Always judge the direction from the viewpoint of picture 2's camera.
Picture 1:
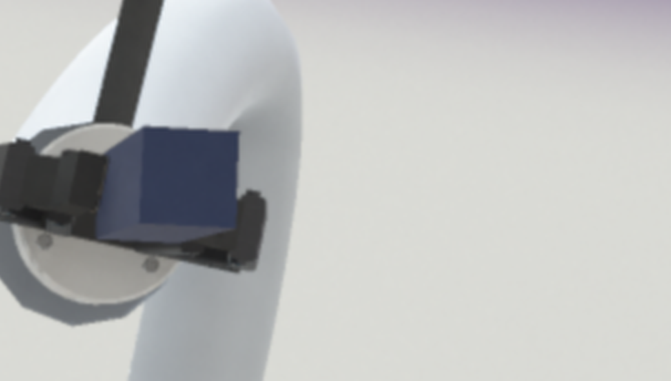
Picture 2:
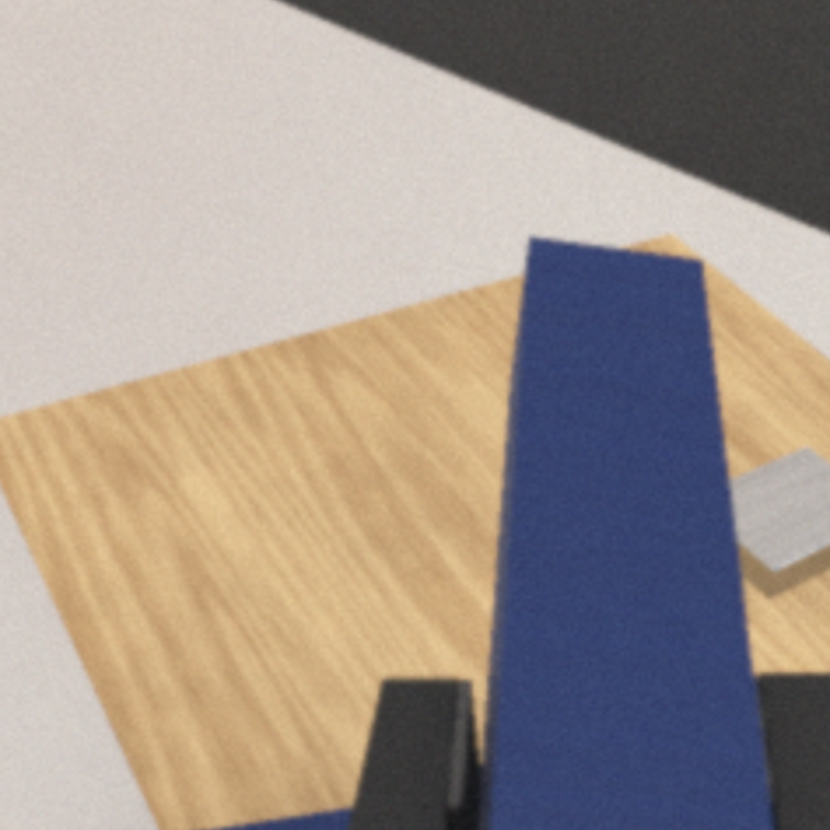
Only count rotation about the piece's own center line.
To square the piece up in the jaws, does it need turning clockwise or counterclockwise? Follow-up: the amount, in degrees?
9.5° counterclockwise
